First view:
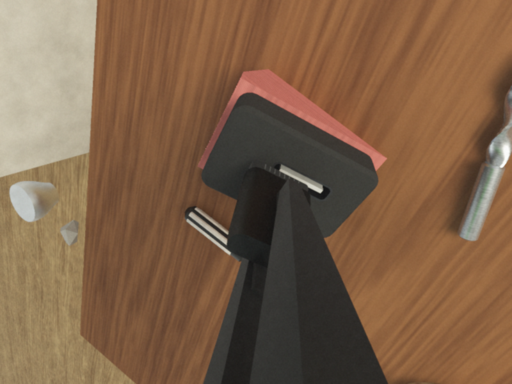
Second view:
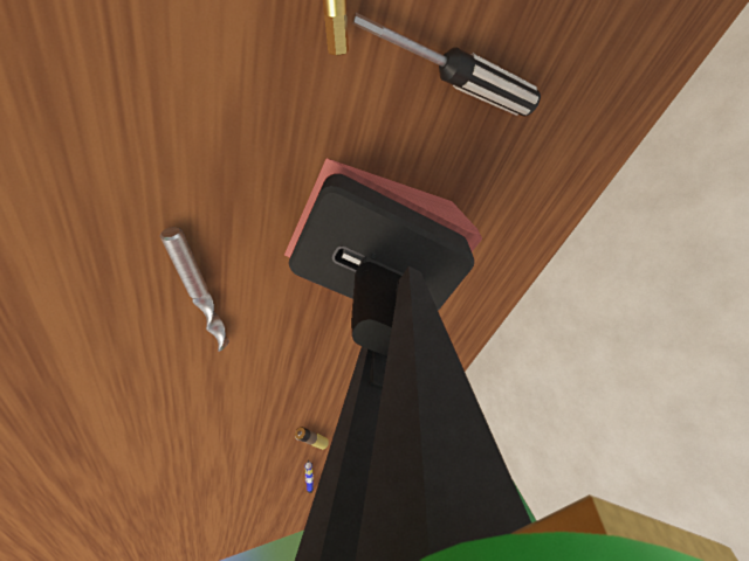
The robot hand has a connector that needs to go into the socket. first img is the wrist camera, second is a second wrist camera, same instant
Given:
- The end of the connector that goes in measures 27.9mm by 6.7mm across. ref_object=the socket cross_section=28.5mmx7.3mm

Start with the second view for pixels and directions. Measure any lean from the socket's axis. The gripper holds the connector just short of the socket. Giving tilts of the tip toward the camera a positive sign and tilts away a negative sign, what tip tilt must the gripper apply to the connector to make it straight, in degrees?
+4°

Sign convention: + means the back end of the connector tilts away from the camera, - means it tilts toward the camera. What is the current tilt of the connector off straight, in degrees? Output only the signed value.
-4

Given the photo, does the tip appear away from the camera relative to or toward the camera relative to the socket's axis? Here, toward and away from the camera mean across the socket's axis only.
away

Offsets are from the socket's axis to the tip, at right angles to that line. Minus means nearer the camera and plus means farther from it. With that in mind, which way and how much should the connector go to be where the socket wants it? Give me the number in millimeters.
-3 mm

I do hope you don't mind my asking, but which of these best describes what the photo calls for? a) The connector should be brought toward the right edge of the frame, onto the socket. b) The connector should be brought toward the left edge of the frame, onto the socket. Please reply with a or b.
b

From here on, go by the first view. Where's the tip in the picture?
(278, 177)

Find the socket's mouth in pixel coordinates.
(300, 182)

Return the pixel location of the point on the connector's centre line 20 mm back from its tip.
(274, 206)

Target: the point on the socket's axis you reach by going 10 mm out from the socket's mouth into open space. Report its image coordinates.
(300, 195)

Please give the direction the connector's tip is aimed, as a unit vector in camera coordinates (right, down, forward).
[0.14, -0.63, 0.76]

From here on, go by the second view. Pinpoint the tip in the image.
(389, 274)

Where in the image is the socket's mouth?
(366, 267)

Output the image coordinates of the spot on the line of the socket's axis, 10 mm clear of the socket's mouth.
(365, 280)

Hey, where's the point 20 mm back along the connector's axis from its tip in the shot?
(391, 300)

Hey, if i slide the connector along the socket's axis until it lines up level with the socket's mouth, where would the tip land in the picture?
(389, 272)

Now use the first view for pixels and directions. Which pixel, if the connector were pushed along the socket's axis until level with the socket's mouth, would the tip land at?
(279, 175)
